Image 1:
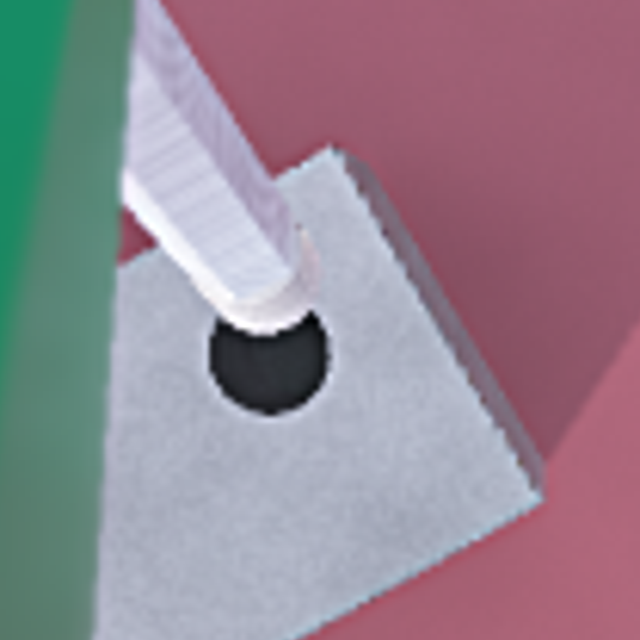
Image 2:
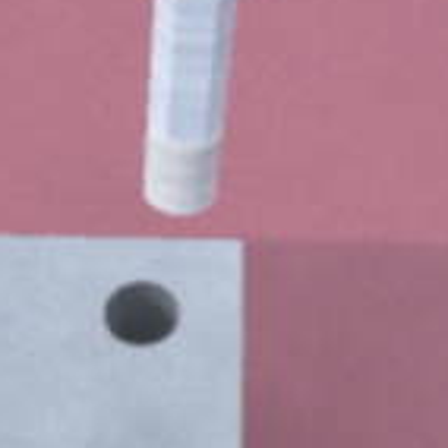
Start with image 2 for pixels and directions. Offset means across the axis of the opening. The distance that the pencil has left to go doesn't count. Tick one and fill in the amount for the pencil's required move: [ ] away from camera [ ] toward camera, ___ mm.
Toward camera, 4.6 mm

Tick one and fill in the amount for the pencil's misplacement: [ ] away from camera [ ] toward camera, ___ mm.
Away from camera, 4.6 mm

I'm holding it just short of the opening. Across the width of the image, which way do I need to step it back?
To the left.

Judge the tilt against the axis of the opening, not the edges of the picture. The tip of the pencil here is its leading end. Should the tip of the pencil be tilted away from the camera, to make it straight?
Yes

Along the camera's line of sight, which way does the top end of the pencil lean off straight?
Away from the camera

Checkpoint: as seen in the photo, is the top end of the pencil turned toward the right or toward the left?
right

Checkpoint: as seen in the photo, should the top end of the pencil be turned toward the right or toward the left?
left

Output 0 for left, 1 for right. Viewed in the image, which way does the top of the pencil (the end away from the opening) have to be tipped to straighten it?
0
